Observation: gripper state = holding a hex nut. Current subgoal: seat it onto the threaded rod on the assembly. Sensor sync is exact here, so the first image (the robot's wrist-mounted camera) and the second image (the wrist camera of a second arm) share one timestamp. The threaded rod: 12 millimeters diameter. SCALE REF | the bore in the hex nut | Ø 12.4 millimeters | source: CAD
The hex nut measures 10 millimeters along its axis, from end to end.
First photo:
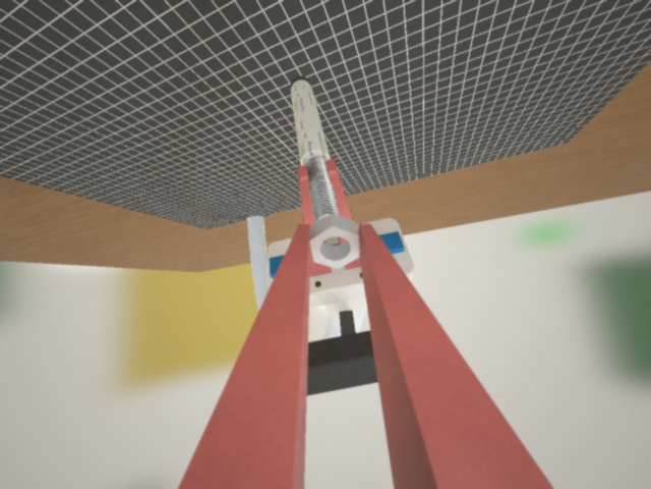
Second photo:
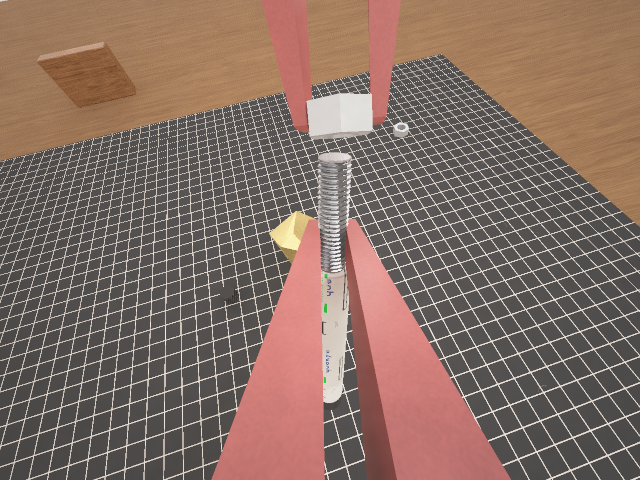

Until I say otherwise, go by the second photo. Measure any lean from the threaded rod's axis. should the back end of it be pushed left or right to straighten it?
right
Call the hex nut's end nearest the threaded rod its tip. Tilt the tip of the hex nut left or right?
Left
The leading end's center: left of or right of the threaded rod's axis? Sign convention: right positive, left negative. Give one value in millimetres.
1.7
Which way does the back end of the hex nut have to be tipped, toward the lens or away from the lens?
Toward the lens
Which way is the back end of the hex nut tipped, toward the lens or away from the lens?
Away from the lens
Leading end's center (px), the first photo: [334, 234]
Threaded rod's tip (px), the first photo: [328, 224]
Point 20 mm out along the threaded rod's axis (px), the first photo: [335, 260]
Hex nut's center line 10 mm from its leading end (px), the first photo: [335, 248]
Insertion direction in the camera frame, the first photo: [-0.14, -0.77, 0.62]
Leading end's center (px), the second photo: [340, 135]
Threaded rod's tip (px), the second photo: [334, 156]
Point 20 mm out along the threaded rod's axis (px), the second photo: [336, 88]
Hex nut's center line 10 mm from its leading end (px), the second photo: [338, 102]
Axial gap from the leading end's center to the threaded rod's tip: 6.6 mm
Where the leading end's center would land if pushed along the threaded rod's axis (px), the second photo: [339, 156]
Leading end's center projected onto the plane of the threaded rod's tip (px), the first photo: [331, 223]
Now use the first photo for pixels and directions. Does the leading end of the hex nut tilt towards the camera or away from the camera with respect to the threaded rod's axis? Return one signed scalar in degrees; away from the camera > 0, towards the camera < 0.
14.4
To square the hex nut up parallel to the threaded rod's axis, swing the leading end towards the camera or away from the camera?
Towards
